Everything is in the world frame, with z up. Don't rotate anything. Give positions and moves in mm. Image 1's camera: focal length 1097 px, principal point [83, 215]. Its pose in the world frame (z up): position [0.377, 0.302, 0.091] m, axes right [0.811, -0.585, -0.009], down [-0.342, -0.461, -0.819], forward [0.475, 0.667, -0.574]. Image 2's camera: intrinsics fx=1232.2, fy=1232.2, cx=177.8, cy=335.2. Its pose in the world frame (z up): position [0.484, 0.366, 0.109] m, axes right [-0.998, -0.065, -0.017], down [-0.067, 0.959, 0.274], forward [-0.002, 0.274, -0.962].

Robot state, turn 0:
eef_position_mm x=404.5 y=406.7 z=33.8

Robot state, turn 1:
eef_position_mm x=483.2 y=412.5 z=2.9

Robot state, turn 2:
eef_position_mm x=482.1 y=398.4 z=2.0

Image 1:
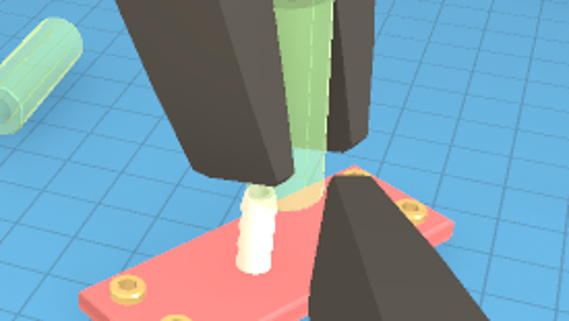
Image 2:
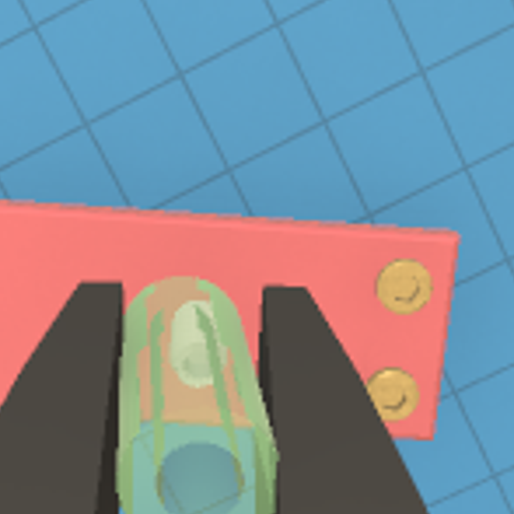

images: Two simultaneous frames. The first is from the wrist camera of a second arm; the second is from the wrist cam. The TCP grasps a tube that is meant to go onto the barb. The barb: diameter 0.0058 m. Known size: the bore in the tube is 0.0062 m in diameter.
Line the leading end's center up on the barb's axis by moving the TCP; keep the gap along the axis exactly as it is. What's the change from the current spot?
x=-1.8 y=3.3 z=0.0
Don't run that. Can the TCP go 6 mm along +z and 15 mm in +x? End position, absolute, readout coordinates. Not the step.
x=497.1 y=398.4 z=8.0
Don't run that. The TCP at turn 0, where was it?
x=404.5 y=406.7 z=33.8
